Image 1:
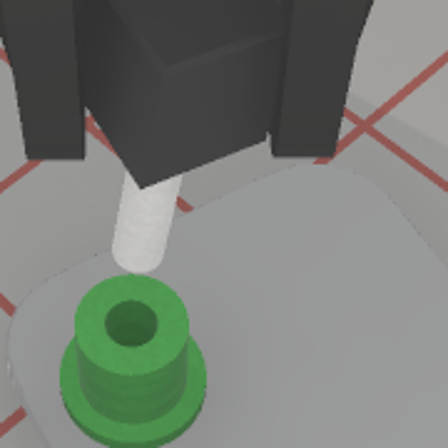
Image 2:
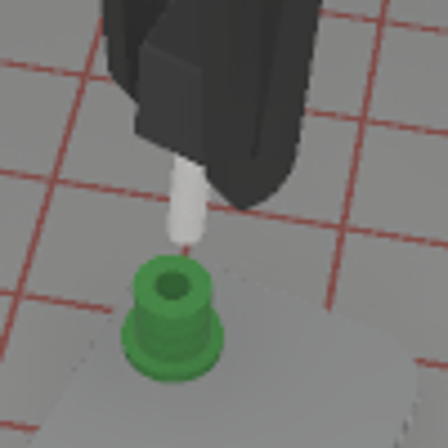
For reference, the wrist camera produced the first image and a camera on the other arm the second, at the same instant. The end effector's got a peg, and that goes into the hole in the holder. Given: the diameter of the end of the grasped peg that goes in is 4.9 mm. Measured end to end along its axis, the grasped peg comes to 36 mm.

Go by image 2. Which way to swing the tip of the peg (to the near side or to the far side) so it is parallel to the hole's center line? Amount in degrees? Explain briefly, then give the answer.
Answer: If it were straight, the peg would be seen about 42° from end-on
It's seen about 37° from end-on
Its top leans 42 - 37 = 5° to the near side, so its tip points to the far side
Final answer: Near side, 5°

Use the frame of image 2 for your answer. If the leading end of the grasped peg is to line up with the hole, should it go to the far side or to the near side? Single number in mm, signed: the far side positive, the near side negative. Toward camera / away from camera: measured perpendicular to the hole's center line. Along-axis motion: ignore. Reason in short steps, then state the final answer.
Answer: Image 2: tip at [185, 230], hole at [172, 285]
Image 1: tip at [137, 250], hole at [131, 323]
Let g be the gap along the axis, d the offset away from image 2's camera, and s the offset to the right in image 2
s ≈ 1.7 mm
In image 2 it looks 7.3 mm out along the axis: 0.65 g + 0.76 d = 7.3
In image 1 it looks 0.8 mm across the axis (right is positive): -0.8 d + 0.6 s = 0.8
Solving: g = 10.9 mm, d = 0.3 mm
Final answer: -0.3

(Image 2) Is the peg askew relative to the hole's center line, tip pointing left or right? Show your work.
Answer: Tip at [185, 230]
20 mm back along its center line: [198, 129]
If it were straight, that would be at [186, 115]
The difference has a component of 11.8 px right
At about 8.1 px/mm, that's 11.8 / 8.1 = 1.5 mm
Its top leans asin(1.5 / 20) = 4° that way, so its tip points left
Final answer: Left
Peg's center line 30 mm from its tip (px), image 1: [181, 46]
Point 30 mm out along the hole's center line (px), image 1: [126, 144]
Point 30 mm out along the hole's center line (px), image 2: [172, 123]
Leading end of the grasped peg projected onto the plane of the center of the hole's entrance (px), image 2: [184, 284]
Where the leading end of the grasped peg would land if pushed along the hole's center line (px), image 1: [138, 309]
